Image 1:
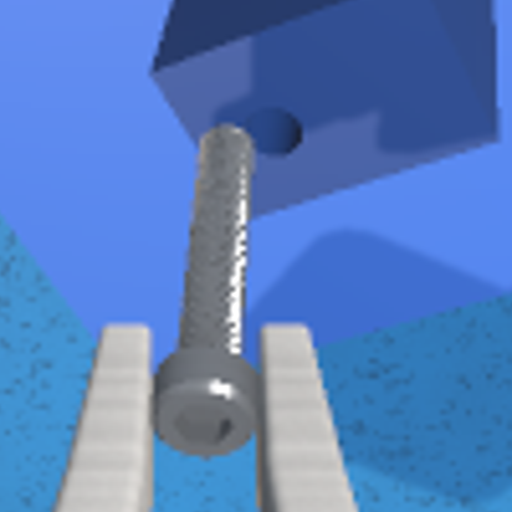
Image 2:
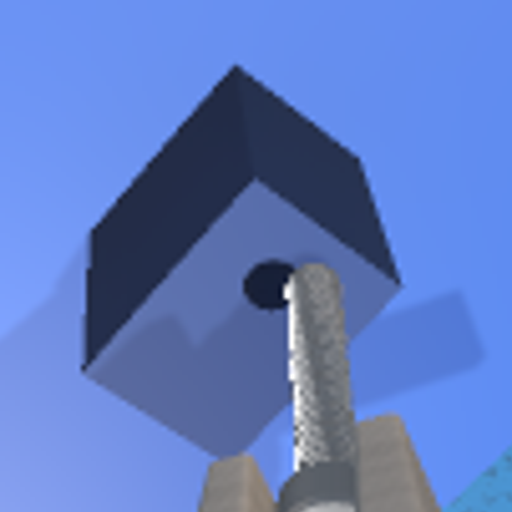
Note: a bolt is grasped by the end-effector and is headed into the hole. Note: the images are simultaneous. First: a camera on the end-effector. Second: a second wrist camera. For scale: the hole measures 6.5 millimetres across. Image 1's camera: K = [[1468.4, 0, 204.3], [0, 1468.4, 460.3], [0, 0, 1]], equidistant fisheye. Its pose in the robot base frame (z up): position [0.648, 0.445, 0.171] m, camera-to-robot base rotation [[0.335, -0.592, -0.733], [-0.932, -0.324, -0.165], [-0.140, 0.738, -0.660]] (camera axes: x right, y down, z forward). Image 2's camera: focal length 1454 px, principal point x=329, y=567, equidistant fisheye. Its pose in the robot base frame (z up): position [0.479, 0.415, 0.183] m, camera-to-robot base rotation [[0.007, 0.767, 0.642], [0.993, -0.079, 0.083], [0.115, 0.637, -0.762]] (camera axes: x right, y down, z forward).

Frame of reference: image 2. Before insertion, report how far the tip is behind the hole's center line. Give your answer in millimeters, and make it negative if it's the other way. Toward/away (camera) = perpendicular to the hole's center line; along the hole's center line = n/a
-0.9

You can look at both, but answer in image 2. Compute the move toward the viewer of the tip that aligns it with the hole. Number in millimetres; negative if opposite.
-0.9

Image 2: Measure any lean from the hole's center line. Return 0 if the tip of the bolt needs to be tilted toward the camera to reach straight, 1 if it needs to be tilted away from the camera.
1

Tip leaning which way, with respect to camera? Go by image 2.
Toward the camera.

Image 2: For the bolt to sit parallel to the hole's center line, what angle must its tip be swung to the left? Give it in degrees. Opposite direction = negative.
4

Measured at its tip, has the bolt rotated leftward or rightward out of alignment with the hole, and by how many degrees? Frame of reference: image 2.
Rightward, 4°

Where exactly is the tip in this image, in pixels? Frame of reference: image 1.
x=226, y=146

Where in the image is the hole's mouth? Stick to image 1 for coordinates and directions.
x=273, y=132

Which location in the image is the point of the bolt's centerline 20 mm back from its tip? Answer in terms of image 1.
x=216, y=263

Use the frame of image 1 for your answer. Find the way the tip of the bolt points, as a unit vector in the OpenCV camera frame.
[0.06, -0.73, 0.68]

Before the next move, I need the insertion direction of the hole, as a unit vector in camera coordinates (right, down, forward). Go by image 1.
[0.14, -0.74, 0.66]

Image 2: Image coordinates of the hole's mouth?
x=272, y=285

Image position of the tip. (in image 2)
x=314, y=284

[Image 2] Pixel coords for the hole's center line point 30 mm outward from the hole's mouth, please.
x=298, y=437

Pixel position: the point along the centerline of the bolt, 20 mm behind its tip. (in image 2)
x=321, y=391

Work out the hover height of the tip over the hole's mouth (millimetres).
3.3 mm

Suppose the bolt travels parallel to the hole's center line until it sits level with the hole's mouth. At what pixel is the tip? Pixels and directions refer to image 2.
x=310, y=270

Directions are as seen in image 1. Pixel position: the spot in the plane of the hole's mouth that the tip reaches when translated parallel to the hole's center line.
x=230, y=128
